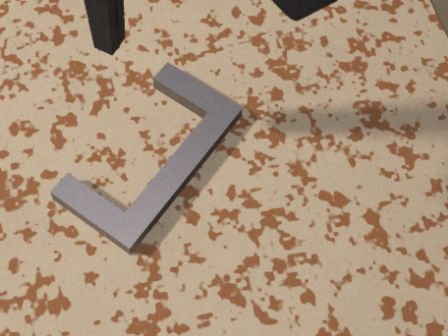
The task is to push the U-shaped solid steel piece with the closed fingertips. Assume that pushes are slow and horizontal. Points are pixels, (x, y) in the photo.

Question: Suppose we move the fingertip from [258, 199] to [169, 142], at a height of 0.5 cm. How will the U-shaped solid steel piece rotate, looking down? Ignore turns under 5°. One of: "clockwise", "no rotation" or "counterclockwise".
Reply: counterclockwise
